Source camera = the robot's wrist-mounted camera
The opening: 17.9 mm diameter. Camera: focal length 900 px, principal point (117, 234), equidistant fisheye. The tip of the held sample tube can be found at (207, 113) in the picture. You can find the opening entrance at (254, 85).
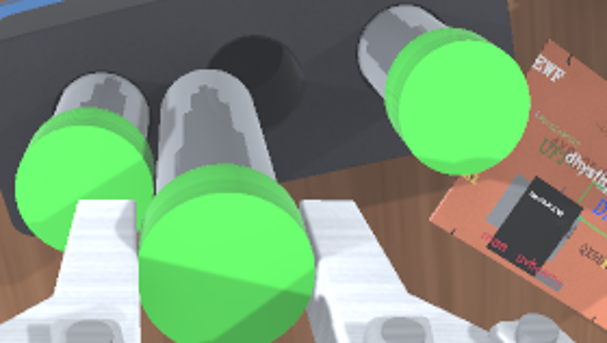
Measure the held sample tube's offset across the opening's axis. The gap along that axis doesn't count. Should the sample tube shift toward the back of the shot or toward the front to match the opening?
Toward the front
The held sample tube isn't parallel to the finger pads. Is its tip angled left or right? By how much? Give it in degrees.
4° right
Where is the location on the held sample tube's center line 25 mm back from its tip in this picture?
(212, 157)
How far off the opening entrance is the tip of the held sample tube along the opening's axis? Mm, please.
2 mm
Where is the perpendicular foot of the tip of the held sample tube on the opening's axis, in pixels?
(255, 88)
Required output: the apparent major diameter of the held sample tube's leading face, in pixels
84
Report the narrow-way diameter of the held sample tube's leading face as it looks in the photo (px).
80
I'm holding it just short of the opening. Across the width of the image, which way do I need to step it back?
To the right.
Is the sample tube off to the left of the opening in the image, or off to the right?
It's off to the left.
